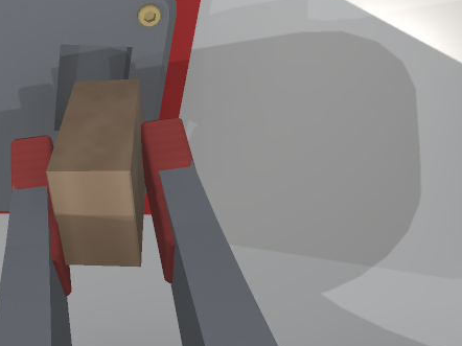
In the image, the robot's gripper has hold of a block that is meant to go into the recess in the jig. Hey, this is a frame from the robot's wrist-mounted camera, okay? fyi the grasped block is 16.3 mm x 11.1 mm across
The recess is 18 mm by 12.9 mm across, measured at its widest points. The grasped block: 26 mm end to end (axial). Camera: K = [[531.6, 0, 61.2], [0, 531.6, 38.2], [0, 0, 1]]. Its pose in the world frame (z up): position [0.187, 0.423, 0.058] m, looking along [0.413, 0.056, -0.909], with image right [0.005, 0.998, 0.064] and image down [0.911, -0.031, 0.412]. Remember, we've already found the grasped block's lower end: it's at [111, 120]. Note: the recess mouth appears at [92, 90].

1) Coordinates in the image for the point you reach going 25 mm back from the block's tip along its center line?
[95, 217]

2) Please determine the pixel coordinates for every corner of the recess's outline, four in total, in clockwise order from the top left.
[60, 44], [132, 46], [120, 132], [54, 130]

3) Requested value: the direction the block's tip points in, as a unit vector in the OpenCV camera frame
[0.17, -0.40, 0.90]

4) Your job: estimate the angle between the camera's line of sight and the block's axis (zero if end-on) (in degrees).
32°

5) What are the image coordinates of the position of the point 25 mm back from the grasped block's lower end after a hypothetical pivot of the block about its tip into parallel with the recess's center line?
[138, 220]

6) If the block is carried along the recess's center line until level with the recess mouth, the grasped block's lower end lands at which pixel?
[108, 107]

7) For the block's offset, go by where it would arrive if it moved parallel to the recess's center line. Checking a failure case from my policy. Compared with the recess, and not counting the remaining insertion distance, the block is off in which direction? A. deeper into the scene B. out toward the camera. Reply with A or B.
A

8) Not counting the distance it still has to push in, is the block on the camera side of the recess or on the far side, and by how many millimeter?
On the far side, 4 mm.

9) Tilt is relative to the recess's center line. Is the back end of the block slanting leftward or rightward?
It slants leftward.

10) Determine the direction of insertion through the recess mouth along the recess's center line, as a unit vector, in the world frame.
[0.00, 0.00, -1.00]

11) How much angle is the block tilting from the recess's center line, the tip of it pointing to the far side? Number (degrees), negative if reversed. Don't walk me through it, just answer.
4

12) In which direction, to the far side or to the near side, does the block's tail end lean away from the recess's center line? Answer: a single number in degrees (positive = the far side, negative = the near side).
-4

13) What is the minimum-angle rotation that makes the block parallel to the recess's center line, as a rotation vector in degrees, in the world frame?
[-14, 1, 0]

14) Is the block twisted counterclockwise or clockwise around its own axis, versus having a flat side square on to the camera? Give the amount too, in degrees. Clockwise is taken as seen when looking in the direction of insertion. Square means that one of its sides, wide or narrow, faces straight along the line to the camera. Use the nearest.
Counterclockwise, 14°

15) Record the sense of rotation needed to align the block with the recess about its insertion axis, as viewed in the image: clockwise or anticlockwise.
clockwise

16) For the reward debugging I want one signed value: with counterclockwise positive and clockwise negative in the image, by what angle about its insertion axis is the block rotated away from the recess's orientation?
12°
